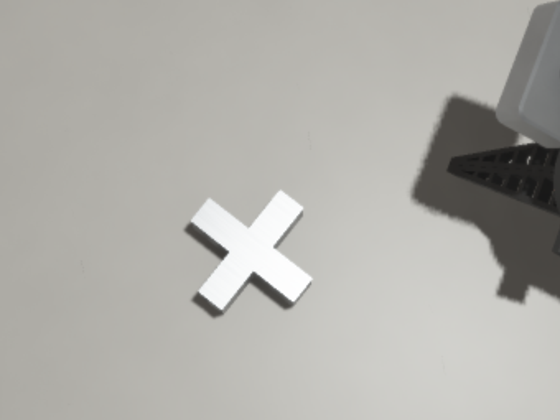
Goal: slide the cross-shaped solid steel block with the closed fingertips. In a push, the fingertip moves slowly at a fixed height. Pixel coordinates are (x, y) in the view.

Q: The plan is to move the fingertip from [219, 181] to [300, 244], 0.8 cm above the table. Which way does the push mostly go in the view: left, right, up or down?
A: right

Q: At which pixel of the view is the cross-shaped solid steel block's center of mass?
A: [251, 253]

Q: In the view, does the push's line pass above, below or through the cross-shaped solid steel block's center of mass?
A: Above it

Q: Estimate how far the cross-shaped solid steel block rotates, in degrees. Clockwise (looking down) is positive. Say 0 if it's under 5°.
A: 51
